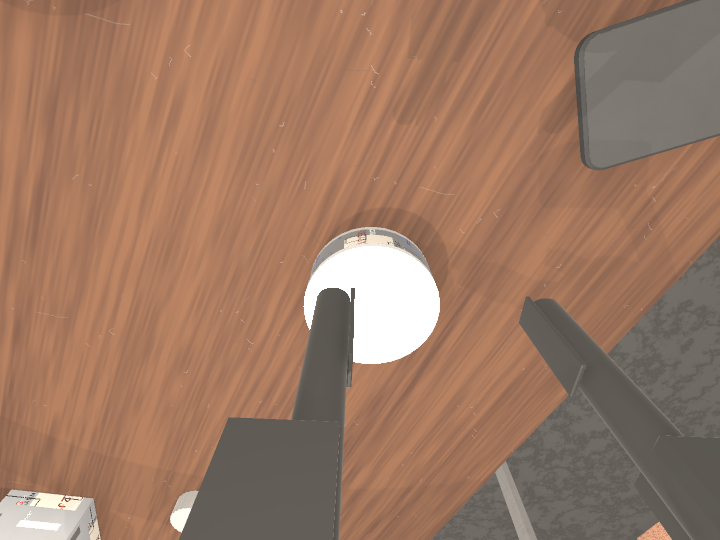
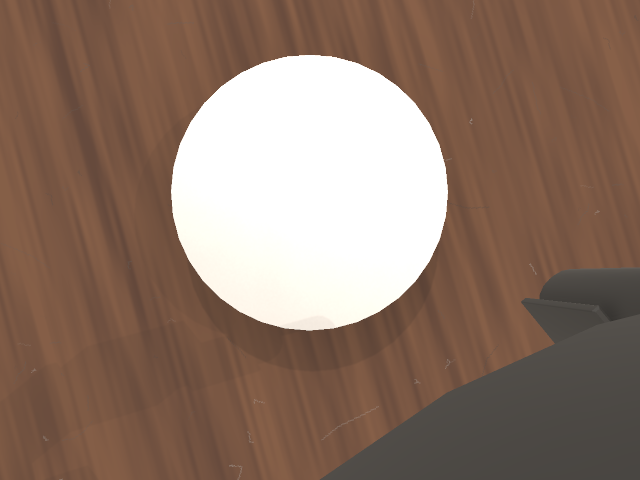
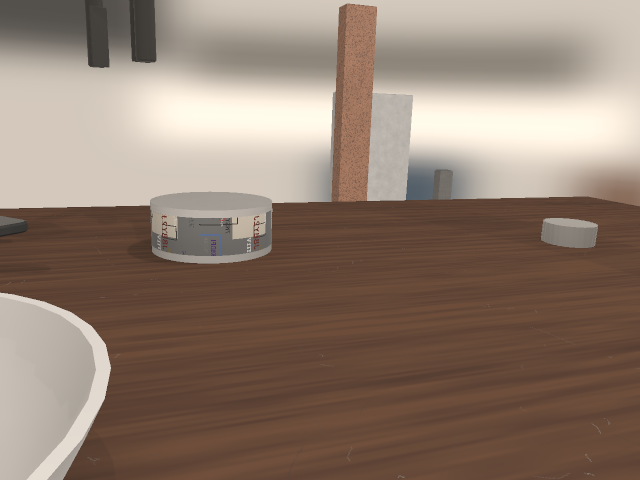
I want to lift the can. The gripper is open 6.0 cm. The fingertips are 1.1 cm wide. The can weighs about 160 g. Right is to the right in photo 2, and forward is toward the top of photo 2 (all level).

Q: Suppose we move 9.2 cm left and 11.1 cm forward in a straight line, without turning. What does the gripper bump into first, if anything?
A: Nothing
